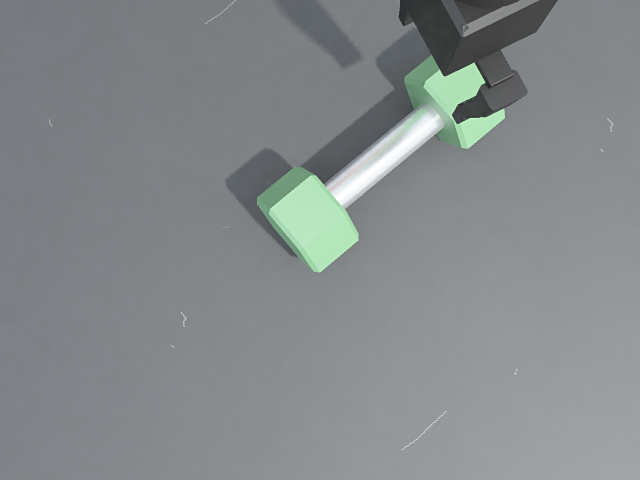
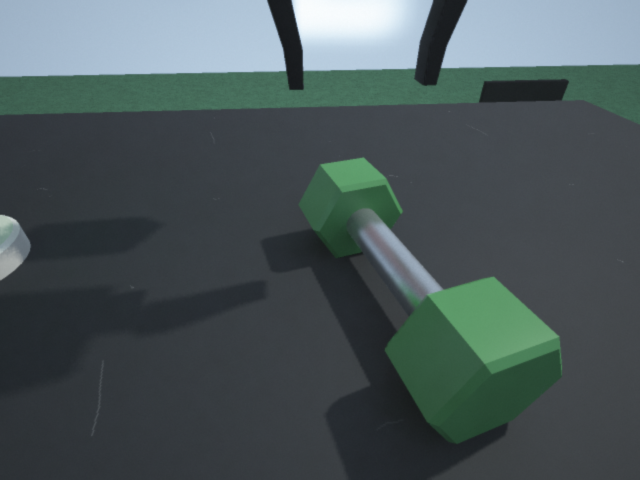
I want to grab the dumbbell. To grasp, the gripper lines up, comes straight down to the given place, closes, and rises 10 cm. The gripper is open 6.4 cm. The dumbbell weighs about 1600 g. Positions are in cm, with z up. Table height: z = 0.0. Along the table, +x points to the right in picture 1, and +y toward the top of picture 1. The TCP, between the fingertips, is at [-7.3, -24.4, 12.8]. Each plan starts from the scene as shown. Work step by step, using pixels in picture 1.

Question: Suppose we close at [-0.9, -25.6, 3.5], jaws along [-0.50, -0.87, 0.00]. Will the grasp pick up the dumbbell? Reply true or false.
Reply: Open fingertips: [486, 160] and [527, 87]
Their height above the table: 3.5 cm
Way in: clear.
The fingers overlap it by 0.3 cm from their tips.
They meet a corner or a slope.
That's too steep for friction to hold.
Answer: false

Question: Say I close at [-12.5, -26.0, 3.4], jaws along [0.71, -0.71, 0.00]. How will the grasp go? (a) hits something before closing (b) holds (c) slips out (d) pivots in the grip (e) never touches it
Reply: Open fingertips: [319, 100] and [381, 160]
Their height above the table: 3.4 cm
Way in: a finger hits the dumbbell at [388, 150].
Answer: a
